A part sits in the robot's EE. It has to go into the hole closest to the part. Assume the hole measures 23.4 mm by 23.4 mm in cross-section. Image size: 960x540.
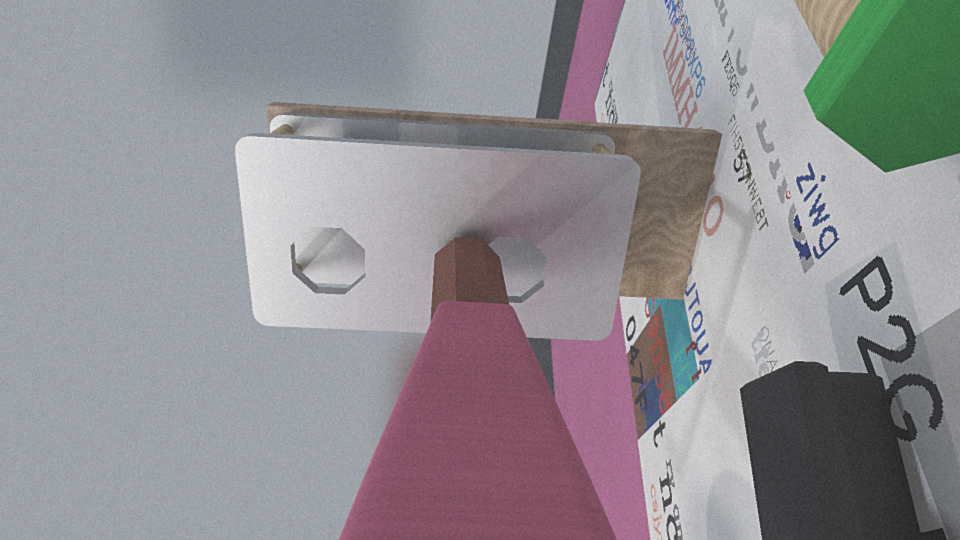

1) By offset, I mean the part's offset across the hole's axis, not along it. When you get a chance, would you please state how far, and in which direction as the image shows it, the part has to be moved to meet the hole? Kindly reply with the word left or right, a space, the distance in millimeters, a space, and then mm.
right 14.0 mm
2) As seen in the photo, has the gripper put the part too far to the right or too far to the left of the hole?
It has put it too far to the left.
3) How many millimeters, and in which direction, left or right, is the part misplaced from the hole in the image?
14.0 mm, left
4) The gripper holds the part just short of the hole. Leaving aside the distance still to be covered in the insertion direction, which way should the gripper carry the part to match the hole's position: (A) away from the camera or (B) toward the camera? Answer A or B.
A
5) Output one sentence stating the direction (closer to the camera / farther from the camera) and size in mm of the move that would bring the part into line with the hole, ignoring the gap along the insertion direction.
Move it 3.6 mm farther from the camera.
